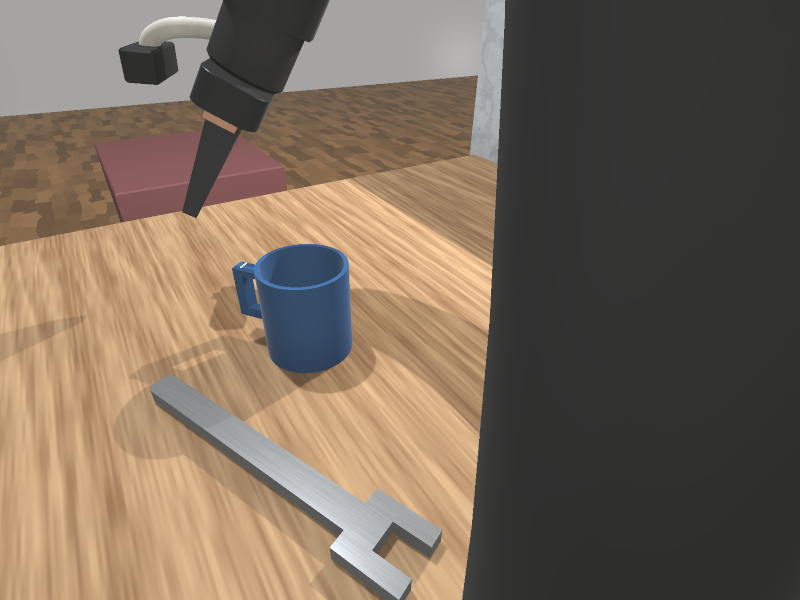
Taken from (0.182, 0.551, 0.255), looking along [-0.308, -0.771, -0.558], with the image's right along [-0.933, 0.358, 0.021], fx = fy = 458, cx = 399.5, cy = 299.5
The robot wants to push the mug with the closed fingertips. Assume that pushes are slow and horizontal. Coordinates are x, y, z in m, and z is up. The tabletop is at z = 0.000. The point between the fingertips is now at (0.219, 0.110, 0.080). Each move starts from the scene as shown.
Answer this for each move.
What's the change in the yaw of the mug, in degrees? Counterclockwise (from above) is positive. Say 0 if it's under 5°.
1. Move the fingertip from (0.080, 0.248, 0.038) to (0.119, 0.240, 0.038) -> 0
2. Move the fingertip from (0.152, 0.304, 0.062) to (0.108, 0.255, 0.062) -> 23
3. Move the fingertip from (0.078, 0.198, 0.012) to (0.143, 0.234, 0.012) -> 0
